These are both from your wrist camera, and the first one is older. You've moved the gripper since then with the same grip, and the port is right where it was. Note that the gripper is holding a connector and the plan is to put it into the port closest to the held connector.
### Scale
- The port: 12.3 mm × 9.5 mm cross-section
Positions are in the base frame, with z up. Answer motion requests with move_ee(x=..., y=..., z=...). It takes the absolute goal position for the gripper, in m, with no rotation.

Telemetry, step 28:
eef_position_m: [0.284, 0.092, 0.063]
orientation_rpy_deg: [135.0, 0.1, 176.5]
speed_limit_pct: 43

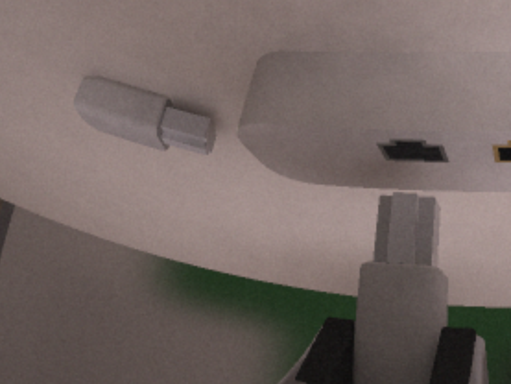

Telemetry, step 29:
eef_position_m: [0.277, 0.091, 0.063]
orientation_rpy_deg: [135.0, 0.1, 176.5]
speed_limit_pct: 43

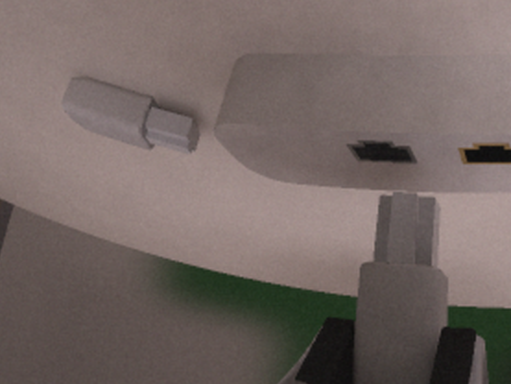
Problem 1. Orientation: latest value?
[135.0, 0.1, 176.5]

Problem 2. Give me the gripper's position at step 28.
[0.284, 0.092, 0.063]

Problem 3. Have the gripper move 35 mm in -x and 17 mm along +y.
move_ee(x=0.242, y=0.108, z=0.063)
